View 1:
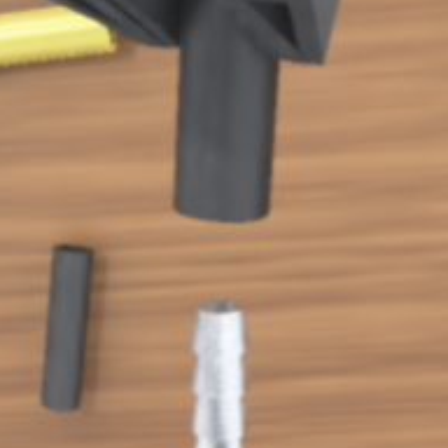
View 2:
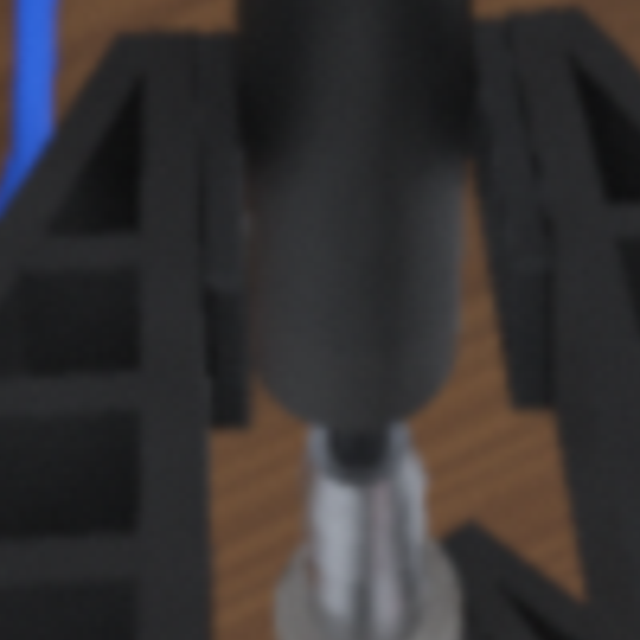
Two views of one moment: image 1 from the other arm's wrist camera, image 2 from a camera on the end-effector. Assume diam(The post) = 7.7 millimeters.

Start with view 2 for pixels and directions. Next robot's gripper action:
Swing the held object's rear end 3° nearer to the camera, pivoting on its leading end. Then push it straight on.
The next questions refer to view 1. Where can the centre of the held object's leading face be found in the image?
(221, 211)
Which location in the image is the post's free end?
(220, 306)
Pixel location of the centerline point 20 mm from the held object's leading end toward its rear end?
(230, 41)
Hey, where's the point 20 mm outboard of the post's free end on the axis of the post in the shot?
(220, 146)
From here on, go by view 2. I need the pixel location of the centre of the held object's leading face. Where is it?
(353, 341)
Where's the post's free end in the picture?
(359, 441)
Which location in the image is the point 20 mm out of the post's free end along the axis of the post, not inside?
(350, 274)
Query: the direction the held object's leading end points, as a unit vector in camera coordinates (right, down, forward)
[-0.02, 0.70, 0.71]
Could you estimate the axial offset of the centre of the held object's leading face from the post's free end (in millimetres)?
12.0 mm
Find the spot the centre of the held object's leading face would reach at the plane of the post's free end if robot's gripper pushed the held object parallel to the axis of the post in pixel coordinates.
(359, 438)
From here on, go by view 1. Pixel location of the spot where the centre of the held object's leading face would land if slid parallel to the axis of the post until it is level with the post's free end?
(221, 305)
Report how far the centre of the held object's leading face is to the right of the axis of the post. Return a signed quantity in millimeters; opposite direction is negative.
+0.1
